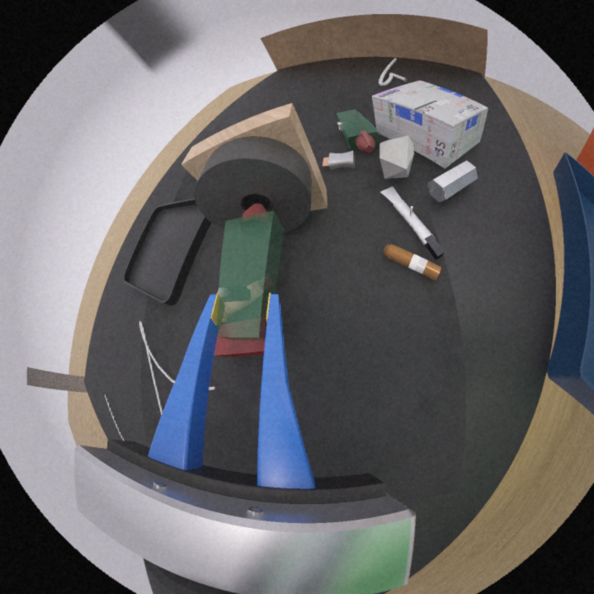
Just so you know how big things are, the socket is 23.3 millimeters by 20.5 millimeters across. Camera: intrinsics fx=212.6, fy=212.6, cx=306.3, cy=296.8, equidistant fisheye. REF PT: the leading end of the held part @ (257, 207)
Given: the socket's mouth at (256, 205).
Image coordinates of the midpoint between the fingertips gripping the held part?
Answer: (245, 299)
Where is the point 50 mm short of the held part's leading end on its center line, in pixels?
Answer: (248, 277)
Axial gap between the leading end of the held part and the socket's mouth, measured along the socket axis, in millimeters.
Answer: 0.4 mm
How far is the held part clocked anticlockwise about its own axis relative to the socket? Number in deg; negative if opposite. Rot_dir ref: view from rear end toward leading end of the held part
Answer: -5.6
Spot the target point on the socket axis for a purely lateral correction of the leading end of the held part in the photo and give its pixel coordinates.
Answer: (256, 205)
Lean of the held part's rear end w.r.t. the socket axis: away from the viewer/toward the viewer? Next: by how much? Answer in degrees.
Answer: toward, 1.1 degrees
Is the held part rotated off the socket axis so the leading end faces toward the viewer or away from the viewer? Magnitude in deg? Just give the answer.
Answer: away, 1.1 degrees
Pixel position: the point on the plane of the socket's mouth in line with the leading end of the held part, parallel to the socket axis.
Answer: (257, 206)
